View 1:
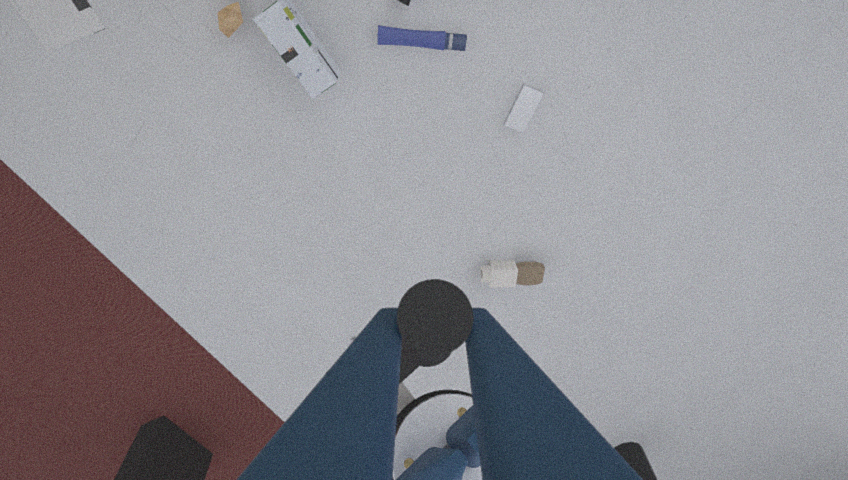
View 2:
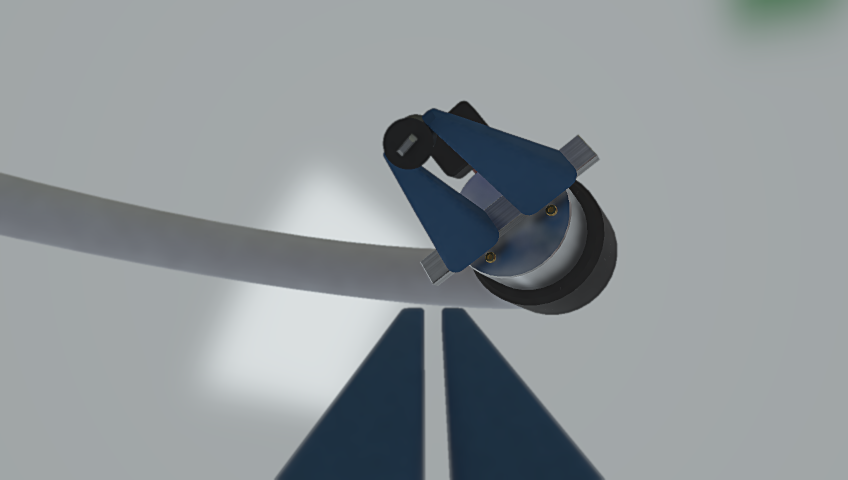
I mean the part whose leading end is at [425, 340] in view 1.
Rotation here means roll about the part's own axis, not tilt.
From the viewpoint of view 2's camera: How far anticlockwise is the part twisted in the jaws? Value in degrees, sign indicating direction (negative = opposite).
7

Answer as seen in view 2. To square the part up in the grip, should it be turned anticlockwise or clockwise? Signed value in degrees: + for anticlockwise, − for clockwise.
-7
